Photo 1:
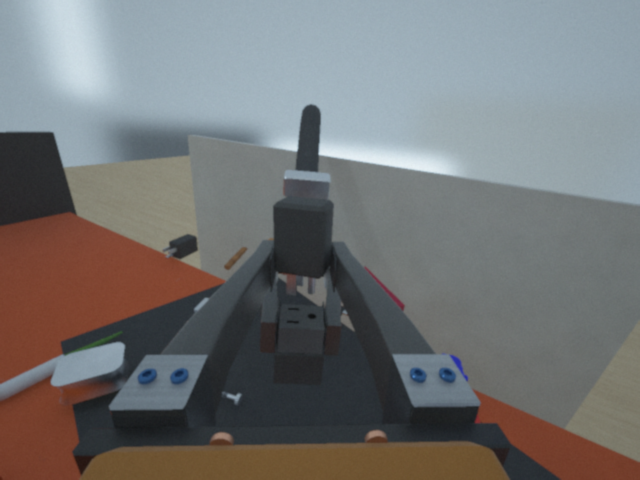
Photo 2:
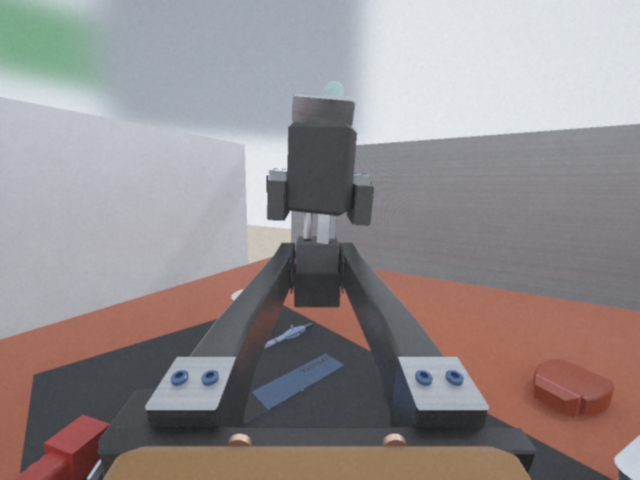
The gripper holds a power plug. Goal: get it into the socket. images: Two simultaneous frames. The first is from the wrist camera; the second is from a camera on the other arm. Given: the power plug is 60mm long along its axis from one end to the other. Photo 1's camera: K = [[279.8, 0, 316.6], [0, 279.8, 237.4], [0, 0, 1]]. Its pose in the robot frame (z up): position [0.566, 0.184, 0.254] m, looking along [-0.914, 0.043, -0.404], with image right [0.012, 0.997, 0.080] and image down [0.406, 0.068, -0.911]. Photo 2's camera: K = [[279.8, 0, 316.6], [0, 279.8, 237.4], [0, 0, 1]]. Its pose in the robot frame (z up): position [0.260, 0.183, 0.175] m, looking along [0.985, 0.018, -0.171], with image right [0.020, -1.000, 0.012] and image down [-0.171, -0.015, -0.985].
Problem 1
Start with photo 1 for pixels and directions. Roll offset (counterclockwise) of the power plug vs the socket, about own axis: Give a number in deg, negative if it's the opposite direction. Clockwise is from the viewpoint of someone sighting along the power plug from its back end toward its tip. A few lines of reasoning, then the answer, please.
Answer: Across its tip, its midline runs from (290, 289) to (314, 293)
Matched to the socket, that would run from (290, 291) to (315, 291)
So it's rolled about 18° clockwise
So: -18

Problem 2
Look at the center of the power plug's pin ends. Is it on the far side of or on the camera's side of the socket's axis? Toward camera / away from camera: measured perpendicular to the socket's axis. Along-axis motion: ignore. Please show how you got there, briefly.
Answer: Photo 1: tip at (302, 291), socket at (302, 315)
Photo 2: tip at (317, 239), socket at (317, 240)
Let g be the gap along the axis, d the offset away from photo 1's camera, and s the offset to the right in photo 1
s ≈ -0.9 mm
In photo 1 it looks 15.2 mm out along the axis: 0.82 g + 0.58 d = 15.2
In photo 2 it looks 0.1 mm out along the axis: 0.97 g - 0.25 d + 0.01 s = 0.1
Solving: g = 5.0 mm, d = 19.1 mm
So: Far side

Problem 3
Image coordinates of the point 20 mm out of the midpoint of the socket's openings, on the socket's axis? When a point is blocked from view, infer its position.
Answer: (304, 286)

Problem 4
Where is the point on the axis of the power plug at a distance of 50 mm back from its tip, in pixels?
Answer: (304, 217)

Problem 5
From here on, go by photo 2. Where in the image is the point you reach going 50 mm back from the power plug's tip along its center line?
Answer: (322, 145)

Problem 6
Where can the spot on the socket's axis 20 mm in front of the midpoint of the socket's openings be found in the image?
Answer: (317, 208)

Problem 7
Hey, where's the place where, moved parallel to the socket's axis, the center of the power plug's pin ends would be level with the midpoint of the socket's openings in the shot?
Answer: (317, 248)

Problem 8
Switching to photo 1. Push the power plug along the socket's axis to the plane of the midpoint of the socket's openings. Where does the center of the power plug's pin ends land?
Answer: (302, 298)

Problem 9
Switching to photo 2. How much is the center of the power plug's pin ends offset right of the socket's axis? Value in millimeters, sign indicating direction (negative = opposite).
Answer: 0.2
